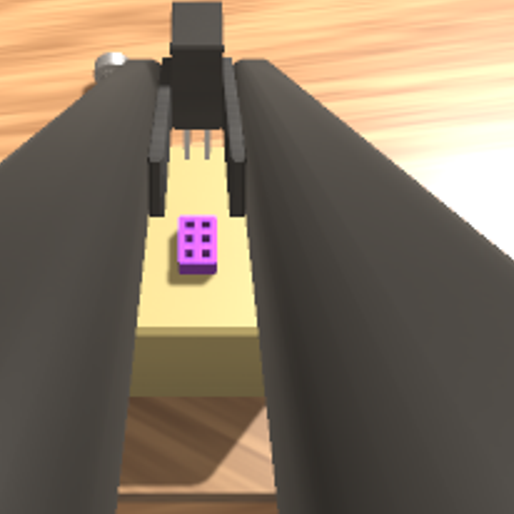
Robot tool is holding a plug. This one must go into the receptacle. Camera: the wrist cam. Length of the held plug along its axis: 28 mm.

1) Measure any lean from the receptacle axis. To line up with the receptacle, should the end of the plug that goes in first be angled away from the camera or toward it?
away
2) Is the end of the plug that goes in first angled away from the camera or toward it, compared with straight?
toward
